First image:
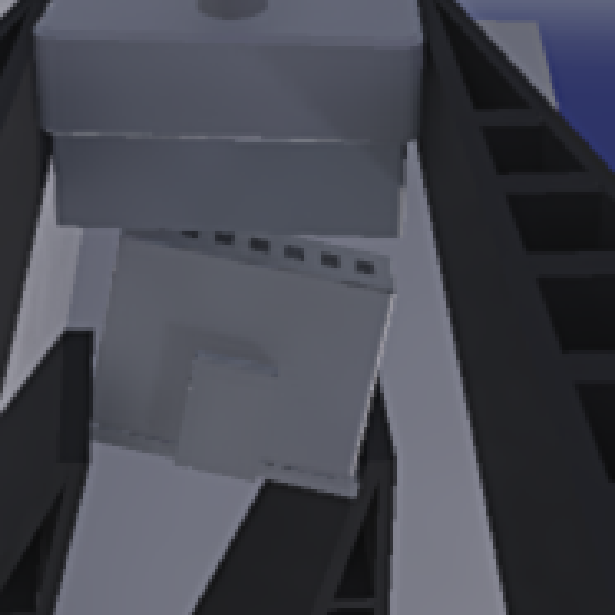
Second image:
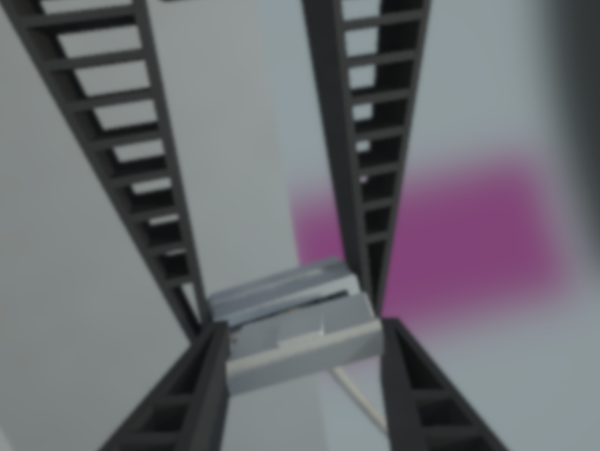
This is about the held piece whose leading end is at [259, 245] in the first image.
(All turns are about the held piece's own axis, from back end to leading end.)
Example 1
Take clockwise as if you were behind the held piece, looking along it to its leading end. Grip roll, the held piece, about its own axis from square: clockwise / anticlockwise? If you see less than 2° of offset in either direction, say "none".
anticlockwise
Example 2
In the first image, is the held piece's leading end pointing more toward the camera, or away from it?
toward
